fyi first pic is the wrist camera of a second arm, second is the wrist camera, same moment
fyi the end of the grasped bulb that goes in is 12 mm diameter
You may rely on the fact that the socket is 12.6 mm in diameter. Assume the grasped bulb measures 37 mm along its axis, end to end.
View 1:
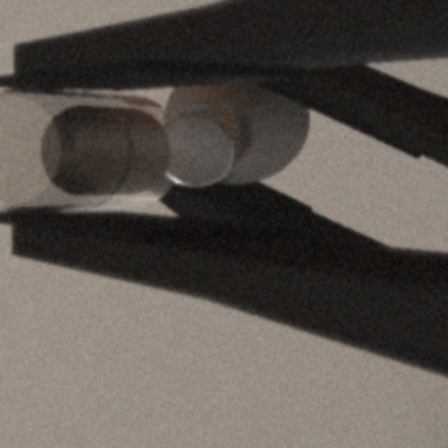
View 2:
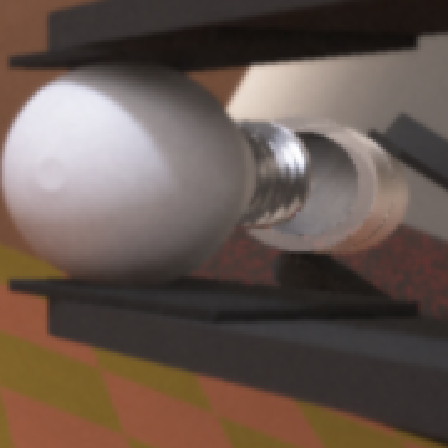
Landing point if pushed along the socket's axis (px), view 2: (296, 183)
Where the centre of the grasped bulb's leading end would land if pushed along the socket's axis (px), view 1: (126, 150)
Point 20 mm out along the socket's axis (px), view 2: (261, 174)

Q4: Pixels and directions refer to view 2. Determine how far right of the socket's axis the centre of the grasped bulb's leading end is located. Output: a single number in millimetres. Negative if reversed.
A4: -0.2
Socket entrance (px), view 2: (299, 183)

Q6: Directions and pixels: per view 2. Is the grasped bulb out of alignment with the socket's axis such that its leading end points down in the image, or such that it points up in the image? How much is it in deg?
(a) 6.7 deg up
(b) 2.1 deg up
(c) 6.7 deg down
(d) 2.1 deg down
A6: b
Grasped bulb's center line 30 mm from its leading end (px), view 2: (95, 174)
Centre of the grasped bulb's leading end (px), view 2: (261, 174)

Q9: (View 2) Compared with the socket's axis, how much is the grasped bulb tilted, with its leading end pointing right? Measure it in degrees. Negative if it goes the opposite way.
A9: 16.9

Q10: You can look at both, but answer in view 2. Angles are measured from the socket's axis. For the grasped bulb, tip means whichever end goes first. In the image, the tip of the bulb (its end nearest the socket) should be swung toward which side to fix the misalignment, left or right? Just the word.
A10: left
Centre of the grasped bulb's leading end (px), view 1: (192, 151)
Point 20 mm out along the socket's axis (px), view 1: (197, 152)
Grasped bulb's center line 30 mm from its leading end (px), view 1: (240, 115)
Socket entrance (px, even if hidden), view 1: (127, 151)
